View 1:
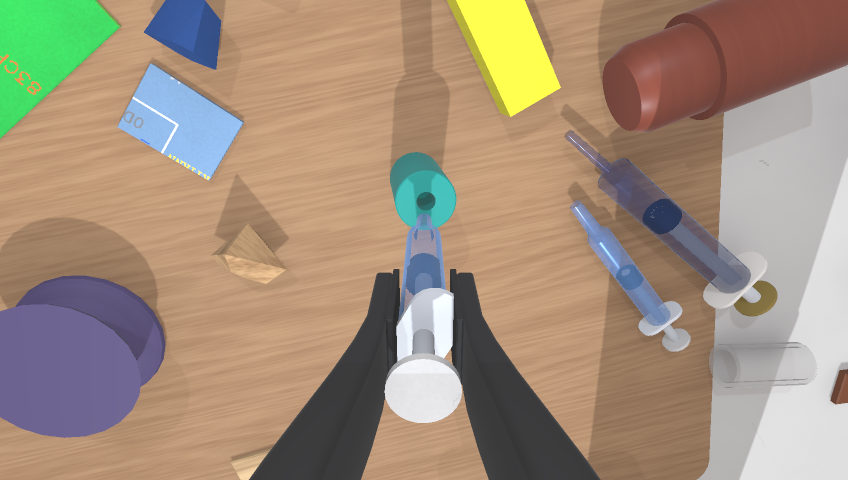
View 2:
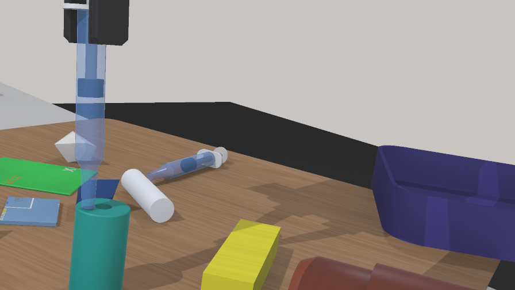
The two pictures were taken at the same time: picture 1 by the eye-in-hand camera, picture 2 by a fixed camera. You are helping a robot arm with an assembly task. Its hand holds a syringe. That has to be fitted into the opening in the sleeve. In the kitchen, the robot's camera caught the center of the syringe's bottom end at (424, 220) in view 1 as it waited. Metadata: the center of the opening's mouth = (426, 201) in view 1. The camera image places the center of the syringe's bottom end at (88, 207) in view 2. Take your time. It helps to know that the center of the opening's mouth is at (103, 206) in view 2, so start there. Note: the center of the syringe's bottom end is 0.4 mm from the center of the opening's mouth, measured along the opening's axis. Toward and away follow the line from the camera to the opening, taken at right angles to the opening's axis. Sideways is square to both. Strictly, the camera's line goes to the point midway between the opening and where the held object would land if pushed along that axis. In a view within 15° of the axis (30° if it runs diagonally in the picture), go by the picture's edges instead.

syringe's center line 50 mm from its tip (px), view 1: (423, 291)
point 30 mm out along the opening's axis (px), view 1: (440, 233)
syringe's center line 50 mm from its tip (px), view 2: (91, 62)
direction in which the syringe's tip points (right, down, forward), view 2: [-0.06, 0.99, 0.13]
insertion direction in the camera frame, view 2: [-0.14, 0.97, 0.21]
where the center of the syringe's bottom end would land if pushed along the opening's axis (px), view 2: (88, 208)
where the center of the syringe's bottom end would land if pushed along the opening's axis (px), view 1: (423, 219)

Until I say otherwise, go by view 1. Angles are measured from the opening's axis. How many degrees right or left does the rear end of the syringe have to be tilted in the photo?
6.2° right.

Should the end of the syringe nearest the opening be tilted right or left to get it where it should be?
left

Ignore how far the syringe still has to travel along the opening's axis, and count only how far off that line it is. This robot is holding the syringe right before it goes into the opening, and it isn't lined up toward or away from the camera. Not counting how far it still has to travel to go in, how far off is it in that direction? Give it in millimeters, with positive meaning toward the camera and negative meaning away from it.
-5 mm

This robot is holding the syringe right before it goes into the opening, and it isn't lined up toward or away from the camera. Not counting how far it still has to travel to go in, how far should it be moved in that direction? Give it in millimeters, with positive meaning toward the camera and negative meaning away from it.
+5 mm

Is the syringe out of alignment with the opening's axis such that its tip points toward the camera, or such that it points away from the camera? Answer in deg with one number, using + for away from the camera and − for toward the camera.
2.7

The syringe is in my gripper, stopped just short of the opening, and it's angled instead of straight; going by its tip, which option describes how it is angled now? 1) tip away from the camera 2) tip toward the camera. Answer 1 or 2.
1

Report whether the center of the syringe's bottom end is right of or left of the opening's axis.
left

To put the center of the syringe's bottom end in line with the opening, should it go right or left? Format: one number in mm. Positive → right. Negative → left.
3
